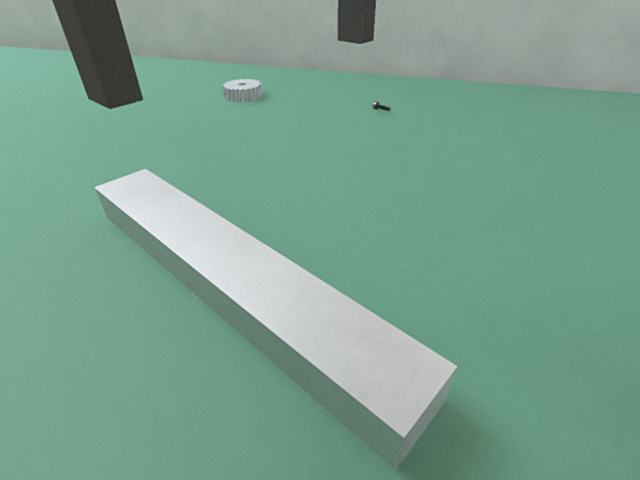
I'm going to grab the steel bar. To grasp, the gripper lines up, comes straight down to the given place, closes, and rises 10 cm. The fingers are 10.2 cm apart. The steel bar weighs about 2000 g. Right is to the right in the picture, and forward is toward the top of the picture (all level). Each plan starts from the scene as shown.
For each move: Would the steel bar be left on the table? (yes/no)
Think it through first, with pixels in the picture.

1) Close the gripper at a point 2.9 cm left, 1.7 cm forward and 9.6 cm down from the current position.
Open fingertips: (147, 289) and (295, 204)
Their height above the table: 3.1 cm
Way in: clear.
Between the pads: nothing. They close 0.5 cm short of it.
Answer: yes

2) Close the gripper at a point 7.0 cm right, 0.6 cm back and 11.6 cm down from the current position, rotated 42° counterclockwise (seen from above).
Open fingertips: (397, 237) and (435, 378)
Their height above the table: 1.1 cm
Way in: a finger hits the steel bar at (426, 359).
Answer: yes
